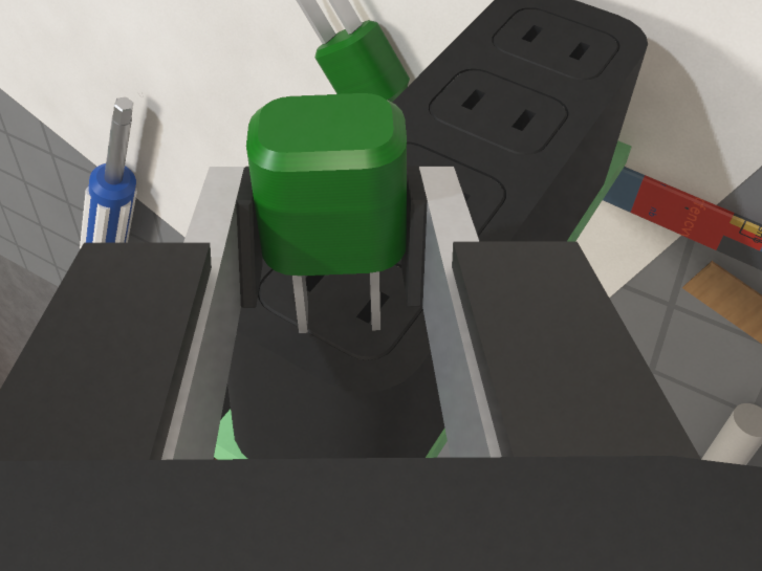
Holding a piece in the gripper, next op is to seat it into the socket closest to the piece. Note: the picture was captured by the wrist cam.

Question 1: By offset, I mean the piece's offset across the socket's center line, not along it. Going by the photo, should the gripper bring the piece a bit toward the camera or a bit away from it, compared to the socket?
A bit away from the camera, 7.7 mm.

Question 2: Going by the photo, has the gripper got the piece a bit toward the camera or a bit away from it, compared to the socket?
A bit toward the camera, 7.7 mm.
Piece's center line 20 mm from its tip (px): (334, 238)

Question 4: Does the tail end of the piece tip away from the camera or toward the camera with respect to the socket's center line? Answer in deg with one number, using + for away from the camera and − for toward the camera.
+2.7

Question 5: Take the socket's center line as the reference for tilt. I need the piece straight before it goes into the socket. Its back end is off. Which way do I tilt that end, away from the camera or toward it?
Toward the camera.
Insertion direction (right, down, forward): [-0.03, 0.71, 0.70]
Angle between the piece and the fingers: 70.9°
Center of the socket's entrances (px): (344, 291)
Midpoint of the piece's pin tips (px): (339, 319)

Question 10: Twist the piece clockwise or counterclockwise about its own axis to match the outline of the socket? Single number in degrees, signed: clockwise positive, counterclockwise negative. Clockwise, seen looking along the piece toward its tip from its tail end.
+33.9

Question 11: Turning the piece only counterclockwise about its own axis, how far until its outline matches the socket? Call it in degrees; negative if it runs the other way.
-33.9
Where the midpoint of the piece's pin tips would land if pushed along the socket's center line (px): (339, 325)

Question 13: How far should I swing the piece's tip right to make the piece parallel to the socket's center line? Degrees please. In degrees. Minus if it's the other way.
-3.9

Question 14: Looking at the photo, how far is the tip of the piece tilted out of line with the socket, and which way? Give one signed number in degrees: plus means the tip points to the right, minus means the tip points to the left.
3.9°

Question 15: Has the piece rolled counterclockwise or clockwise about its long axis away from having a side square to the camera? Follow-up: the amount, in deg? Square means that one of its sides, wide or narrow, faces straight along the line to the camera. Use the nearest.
2.8° clockwise
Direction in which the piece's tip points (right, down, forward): [0.04, 0.74, 0.67]

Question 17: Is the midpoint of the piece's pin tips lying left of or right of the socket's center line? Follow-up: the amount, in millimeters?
0.6 mm left

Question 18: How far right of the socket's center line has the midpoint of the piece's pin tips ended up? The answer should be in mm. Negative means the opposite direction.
-0.6
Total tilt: 4.8°
